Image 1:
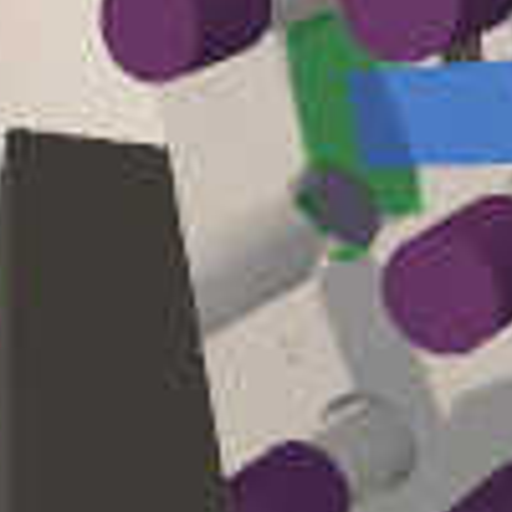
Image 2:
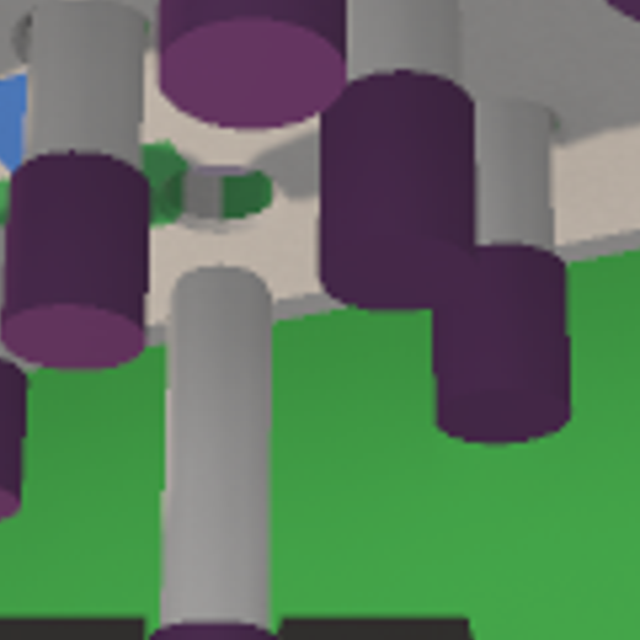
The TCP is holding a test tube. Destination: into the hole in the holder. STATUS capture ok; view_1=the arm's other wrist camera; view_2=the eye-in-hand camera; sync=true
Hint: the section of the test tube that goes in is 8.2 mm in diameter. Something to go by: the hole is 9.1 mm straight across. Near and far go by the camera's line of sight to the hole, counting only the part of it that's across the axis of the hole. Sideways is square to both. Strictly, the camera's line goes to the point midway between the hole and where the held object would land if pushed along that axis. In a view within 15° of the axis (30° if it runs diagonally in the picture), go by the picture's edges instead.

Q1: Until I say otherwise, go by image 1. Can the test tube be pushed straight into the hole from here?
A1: Yes. It's lined up and straight, so slide it straight in.
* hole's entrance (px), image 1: [331, 217]
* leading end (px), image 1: [285, 241]
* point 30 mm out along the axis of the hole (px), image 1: [146, 317]
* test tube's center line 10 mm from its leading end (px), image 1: [224, 274]
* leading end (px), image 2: [220, 287]
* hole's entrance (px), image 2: [220, 200]
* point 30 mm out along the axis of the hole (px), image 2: [211, 548]
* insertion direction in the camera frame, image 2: [0.03, -0.95, 0.30]
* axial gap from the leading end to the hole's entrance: 7.8 mm
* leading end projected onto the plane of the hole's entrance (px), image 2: [222, 201]
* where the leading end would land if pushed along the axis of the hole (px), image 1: [328, 217]
